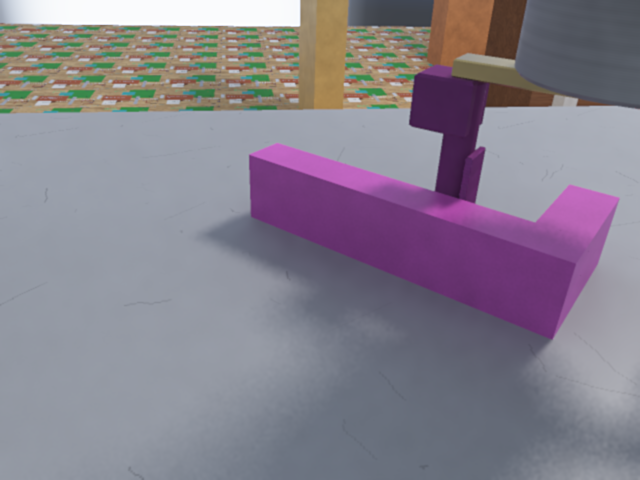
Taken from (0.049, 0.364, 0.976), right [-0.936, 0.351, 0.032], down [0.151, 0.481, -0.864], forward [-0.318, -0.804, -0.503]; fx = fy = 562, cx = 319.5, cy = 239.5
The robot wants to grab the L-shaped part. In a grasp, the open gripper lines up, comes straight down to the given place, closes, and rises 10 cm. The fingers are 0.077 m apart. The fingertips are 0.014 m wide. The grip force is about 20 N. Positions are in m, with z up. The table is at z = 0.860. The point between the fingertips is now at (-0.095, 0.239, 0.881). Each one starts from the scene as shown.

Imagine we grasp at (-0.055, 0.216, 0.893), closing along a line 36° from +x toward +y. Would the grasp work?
No.

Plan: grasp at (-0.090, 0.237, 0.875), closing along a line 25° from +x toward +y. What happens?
It's held firmly, and lifts cleanly.

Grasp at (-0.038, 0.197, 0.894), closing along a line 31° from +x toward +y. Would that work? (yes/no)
no

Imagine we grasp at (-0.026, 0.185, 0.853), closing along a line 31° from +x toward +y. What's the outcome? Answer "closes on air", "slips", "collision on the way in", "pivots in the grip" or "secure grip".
collision on the way in

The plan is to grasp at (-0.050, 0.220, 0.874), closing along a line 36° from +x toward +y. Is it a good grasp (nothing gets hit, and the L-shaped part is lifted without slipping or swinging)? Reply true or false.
true

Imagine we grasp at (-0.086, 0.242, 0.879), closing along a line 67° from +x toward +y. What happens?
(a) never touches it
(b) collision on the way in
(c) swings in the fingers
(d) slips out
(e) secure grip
e

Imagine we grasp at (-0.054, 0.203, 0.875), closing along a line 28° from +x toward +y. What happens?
It's held firmly, and lifts cleanly.

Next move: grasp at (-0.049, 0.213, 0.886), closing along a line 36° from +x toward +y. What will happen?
It's held firmly, and lifts cleanly.
